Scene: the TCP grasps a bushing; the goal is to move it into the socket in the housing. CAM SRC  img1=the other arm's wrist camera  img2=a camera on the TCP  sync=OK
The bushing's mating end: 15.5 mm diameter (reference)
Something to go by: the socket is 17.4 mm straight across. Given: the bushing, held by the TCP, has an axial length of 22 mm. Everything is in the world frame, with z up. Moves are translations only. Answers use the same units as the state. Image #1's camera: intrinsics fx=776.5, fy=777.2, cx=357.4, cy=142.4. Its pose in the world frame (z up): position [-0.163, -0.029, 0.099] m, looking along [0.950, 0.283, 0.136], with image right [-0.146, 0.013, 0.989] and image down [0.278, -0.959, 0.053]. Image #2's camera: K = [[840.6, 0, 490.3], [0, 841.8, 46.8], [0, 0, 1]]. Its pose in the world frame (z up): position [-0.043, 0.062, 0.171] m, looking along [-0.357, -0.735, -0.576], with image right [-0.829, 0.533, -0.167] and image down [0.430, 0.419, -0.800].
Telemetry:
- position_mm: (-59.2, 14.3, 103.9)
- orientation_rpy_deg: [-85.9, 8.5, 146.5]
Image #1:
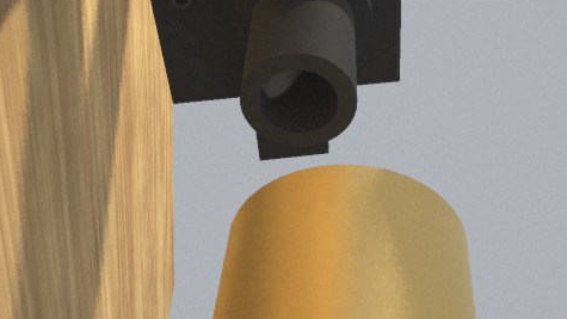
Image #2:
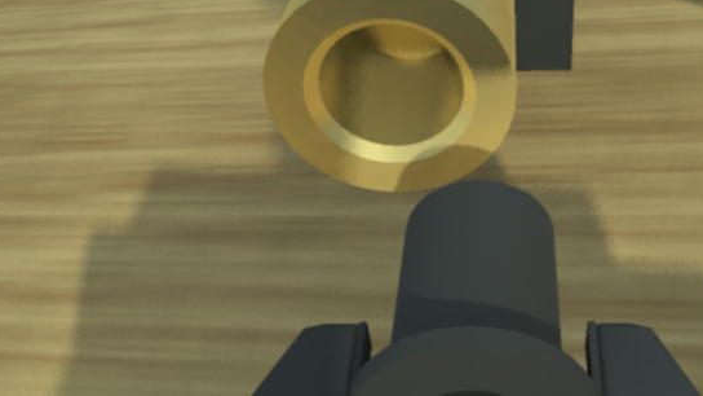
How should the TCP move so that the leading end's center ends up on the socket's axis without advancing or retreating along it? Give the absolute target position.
(-51.4, 8.4, 112.1)
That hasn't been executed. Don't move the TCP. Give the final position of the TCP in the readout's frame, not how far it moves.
(-59.2, 14.3, 103.9)
